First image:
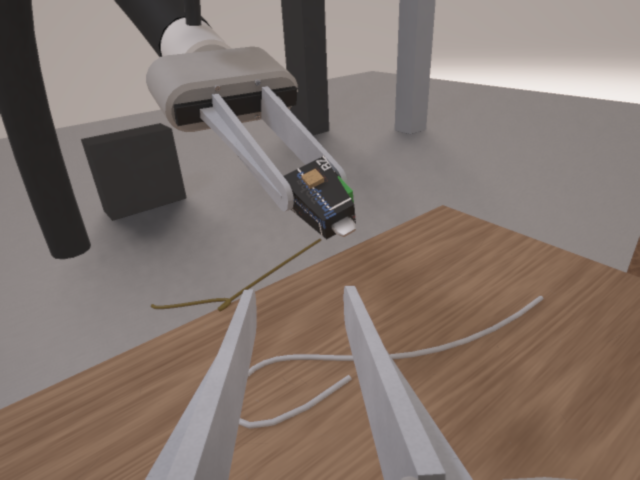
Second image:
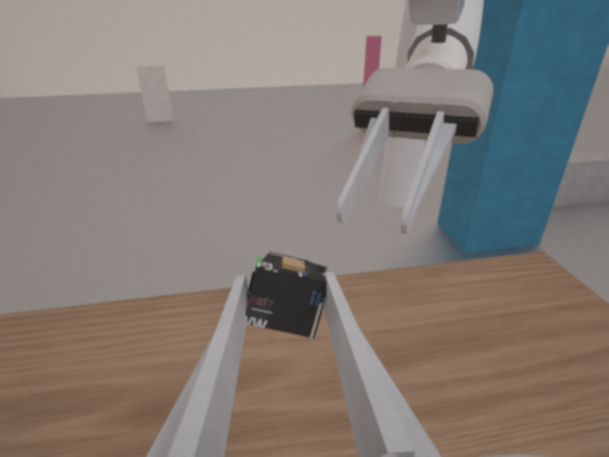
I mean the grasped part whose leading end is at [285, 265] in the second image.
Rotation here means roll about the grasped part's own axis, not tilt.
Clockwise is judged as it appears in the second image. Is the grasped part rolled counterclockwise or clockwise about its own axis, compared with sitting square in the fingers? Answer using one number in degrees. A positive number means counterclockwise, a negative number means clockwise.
-16
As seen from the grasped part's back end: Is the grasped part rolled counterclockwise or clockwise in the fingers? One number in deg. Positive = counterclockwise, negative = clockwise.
-16
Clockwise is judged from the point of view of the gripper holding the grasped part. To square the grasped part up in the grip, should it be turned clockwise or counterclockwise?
counterclockwise
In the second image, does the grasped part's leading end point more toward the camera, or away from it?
away
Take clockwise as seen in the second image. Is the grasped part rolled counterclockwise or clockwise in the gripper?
clockwise
